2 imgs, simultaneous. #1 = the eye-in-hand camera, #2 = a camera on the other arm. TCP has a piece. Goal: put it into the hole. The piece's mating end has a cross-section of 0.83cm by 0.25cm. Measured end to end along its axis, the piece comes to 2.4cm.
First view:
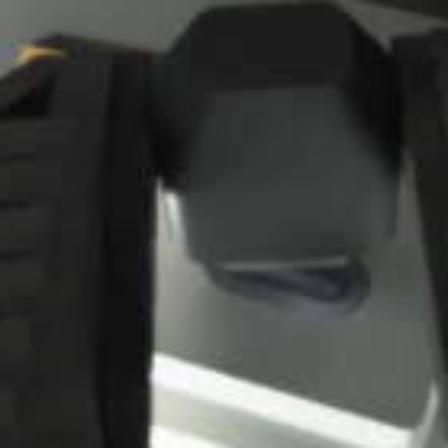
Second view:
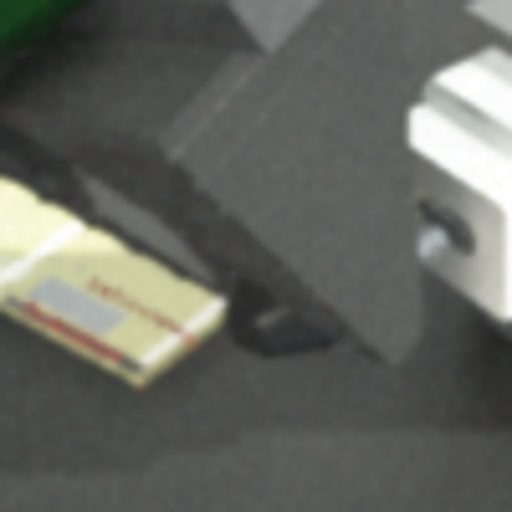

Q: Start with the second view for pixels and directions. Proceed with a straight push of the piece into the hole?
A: Not yet. Turn the piece 21 degrees clockwise, as seen from its back end. Then push it straight in.
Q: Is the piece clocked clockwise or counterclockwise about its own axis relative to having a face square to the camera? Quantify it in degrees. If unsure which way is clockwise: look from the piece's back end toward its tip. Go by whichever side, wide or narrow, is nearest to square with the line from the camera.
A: Can't tell exactly from this view: somewhere between 32 degrees clockwise and 2 degrees clockwise. I'd look again from closer, or from another side.
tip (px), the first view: (284, 251)
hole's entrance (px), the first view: (285, 269)
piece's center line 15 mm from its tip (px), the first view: (276, 134)
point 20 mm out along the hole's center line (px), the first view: (268, 116)
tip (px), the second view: (425, 233)
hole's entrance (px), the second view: (443, 222)
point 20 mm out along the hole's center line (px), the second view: (297, 302)
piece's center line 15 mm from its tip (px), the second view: (315, 294)
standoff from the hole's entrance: 3 mm
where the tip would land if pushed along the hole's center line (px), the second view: (443, 223)
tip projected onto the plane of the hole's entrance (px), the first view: (286, 268)
